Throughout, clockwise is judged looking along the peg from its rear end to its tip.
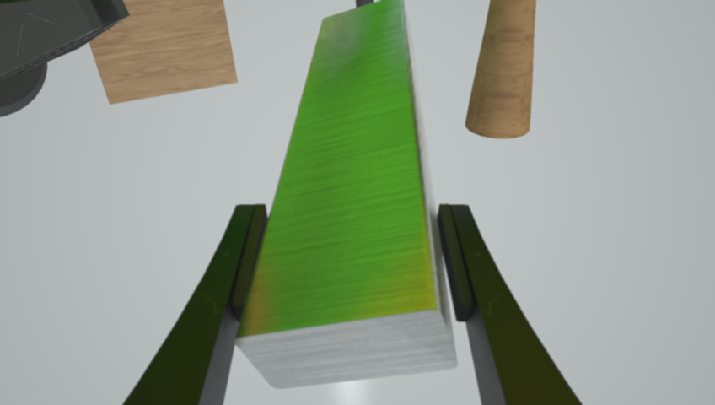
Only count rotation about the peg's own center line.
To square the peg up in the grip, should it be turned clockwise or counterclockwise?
clockwise
